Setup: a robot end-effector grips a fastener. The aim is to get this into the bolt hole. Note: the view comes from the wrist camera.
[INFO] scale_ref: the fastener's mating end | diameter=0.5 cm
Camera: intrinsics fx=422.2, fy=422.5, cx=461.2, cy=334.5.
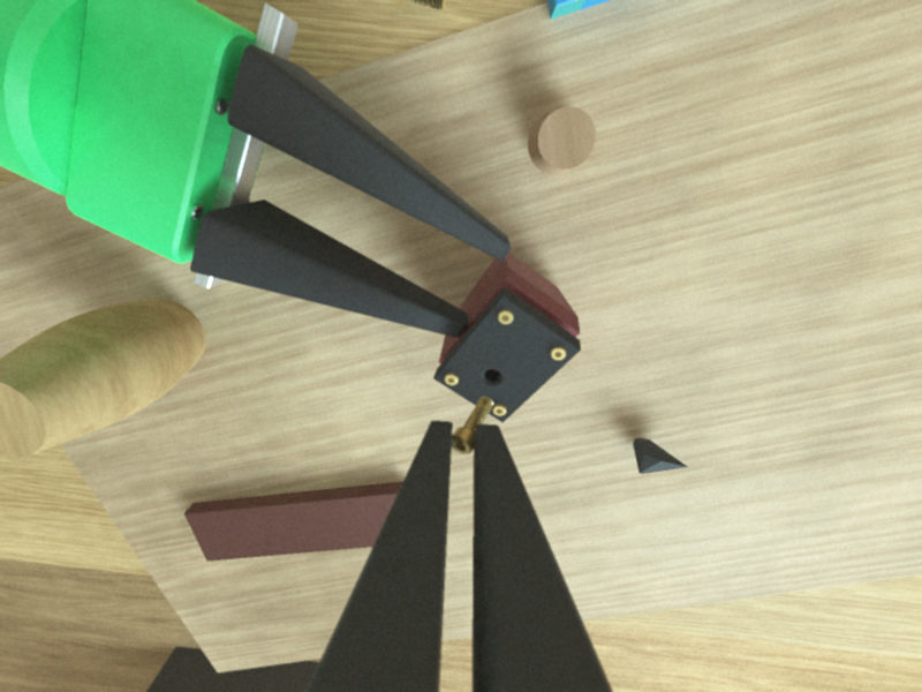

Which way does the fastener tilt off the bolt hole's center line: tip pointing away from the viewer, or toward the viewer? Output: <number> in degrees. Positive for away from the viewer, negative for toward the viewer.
-7
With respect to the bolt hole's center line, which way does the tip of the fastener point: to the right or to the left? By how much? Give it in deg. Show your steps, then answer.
Tip at (486, 401)
20 mm back along its center line: (461, 444)
If it were straight, that would be at (478, 444)
The difference has a component of 17.0 px to the left
At about 3.31 px/mm, that's 17.0 / 3.31 = 5.1 mm
Its back end leans asin(5.1 / 20) = 15° that way, so its tip points to the right
So: right, 15°
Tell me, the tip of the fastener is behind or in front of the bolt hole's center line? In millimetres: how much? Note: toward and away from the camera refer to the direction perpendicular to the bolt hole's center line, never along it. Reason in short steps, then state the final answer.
Tip at (486, 401), bolt hole at (491, 377)
Gap along the axis ≈ 16.3 mm
Pushed straight in, it lands at (492, 373)
Its miss has a component of 3.8 px toward the viewer
Scale that way ≈ 2.14 px/mm
Offset = 3.8 / 2.14 = 1.8 mm
So: in front, 1.8 mm
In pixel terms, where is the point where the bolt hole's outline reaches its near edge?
(493, 370)
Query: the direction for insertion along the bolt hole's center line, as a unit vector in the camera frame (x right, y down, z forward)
[0.18, -0.51, 0.84]
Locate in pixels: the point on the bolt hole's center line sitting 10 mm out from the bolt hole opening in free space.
(488, 394)
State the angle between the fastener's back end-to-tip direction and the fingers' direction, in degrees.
26°
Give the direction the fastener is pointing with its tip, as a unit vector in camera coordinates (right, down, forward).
[0.43, -0.54, 0.72]
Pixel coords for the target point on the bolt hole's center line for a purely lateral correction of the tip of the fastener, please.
(486, 405)
